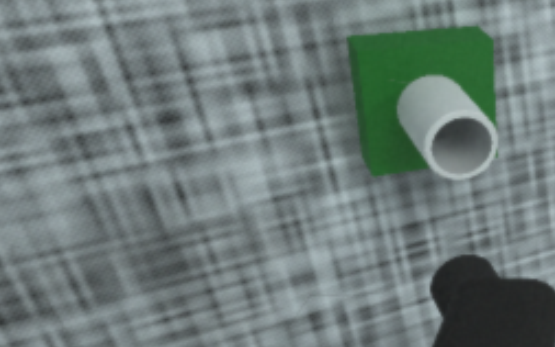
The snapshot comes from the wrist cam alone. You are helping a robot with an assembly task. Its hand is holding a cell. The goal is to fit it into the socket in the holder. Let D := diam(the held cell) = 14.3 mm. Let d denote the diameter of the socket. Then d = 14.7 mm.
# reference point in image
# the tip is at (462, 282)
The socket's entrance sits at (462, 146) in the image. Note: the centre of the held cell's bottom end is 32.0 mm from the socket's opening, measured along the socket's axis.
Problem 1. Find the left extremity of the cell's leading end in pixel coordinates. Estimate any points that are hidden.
(430, 292)
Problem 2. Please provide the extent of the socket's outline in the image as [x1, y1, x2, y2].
[431, 117, 491, 174]
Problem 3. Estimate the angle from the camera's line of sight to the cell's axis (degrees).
36
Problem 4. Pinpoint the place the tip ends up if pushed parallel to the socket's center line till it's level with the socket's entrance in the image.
(422, 215)
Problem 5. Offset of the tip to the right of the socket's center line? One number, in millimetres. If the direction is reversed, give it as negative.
-12.2
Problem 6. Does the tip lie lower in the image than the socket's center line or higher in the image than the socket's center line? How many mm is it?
15.8 mm lower
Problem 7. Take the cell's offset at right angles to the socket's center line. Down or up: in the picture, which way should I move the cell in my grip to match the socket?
up
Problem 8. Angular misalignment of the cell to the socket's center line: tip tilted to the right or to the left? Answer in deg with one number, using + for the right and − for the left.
0
